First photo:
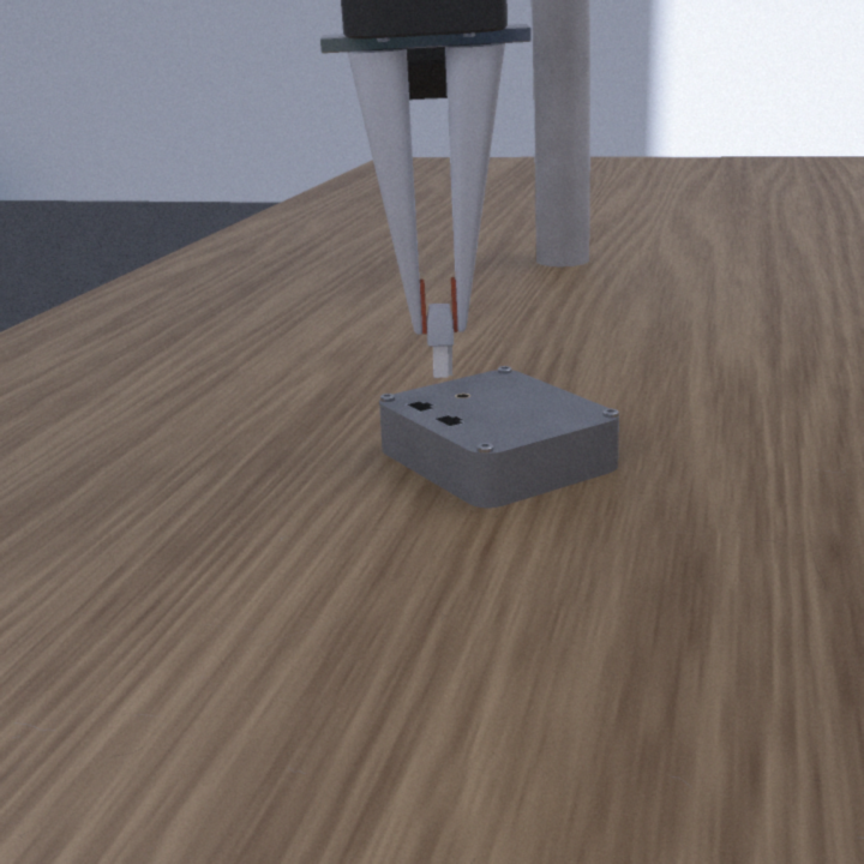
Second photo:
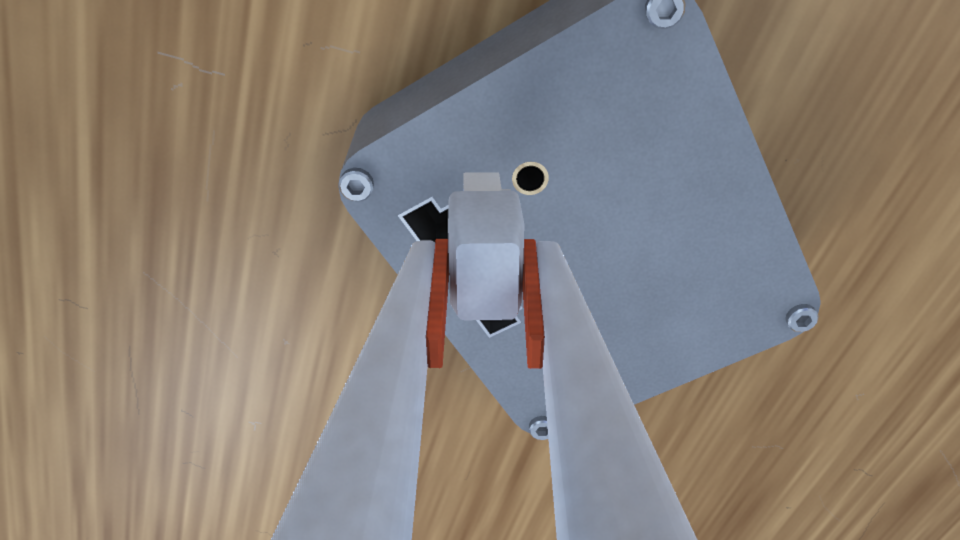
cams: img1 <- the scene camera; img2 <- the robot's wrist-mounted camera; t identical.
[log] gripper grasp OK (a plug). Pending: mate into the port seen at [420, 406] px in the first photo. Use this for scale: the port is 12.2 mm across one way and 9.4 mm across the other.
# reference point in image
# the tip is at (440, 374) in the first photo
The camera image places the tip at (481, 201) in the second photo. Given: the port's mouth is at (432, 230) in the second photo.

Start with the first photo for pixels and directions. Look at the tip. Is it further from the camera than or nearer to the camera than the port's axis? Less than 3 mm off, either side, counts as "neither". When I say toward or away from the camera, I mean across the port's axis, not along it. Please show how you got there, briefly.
The first photo: tip at (440, 374), port at (420, 406)
The second photo: tip at (481, 201), port at (432, 230)
Let g be the gap along the axis, d the offset away from the first photo's camera, and s the offset to the right in the first photo
s ≈ 10.0 mm
In the first photo it looks 14.1 mm out along the axis: 0.94 g + 0.33 d = 14.1
In the second photo it looks -6.4 mm out along the axis: 0.5 g - 0.86 d - 0.09 s = -6.4
Solving: g = 10.6 mm, d = 12.6 mm
Answer: Further

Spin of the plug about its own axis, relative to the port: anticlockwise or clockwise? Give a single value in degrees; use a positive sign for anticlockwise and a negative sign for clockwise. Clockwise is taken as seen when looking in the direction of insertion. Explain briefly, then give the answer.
Across its tip, its midline runs from (431, 375) to (450, 374)
Matched to the port, that would run from (432, 376) to (448, 373)
So it's rolled about 31° clockwise
Answer: -31

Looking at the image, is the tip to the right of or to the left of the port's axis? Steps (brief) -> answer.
Tip at (440, 374), port at (420, 406)
Gap along the axis ≈ 10.6 mm
Pushed straight in, it lands at (441, 396)
Its miss has a component of 21.7 px to the right
Scale that way ≈ 2.18 px/mm
Offset = 21.7 / 2.18 = 10.0 mm
Answer: Right

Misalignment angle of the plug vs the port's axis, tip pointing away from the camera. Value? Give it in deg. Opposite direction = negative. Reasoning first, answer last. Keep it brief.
If it were straight, the plug would be seen about 72° from end-on
It's seen about 77° from end-on
Its tail end leans 77 - 72 = 5° further from the camera, so its tip points nearer to the camera
Answer: -5
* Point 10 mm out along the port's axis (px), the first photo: (419, 385)
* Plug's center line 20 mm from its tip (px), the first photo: (439, 332)
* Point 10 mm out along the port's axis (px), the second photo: (430, 255)
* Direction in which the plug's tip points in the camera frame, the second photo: [-0.03, -0.47, 0.88]
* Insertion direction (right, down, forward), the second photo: [-0.01, -0.54, 0.84]
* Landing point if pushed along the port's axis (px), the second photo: (480, 176)

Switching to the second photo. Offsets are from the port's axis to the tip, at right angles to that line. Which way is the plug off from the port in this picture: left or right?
right

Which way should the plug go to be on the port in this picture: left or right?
left
